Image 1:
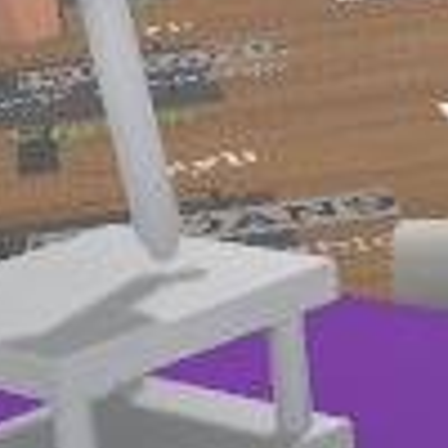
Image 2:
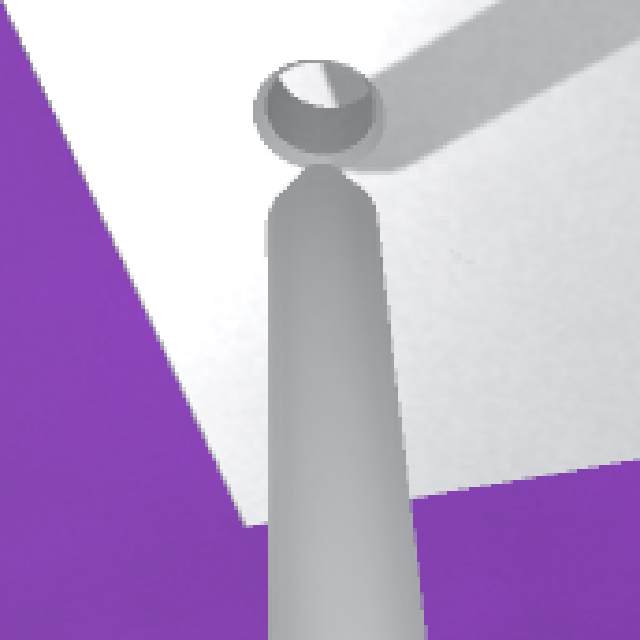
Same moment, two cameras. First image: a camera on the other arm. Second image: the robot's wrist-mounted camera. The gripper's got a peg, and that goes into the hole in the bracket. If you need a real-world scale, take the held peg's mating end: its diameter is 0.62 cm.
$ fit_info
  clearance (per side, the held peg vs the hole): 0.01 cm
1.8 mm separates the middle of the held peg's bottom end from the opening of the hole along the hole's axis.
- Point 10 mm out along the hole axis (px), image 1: [170, 203]
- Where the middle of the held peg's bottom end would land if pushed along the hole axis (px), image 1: [167, 270]
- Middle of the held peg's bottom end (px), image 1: [166, 258]

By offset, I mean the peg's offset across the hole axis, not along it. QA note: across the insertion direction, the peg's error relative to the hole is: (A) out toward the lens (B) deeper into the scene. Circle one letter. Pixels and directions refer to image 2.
B

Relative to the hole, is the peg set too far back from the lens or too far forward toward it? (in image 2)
Too far back from the lens, 3.3 mm.

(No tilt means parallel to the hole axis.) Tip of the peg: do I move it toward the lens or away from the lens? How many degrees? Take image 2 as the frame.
Toward the lens, 2°

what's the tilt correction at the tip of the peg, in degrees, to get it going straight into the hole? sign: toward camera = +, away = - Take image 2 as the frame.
+2°

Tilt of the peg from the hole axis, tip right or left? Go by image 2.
Left

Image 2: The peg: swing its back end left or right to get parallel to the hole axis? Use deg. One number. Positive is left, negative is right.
7
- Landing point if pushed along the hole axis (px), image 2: [322, 163]
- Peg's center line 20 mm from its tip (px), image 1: [131, 119]
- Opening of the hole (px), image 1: [179, 275]
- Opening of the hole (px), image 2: [319, 115]
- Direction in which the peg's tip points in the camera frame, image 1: [0.23, 0.90, 0.37]
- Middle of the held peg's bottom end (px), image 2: [319, 181]
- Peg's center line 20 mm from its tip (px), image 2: [335, 440]

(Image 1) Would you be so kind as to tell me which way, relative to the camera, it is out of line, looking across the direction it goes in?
Away from the camera

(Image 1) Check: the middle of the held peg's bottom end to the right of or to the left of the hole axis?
Left

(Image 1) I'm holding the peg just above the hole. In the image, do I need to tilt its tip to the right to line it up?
No

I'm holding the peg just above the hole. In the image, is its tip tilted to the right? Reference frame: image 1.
Yes
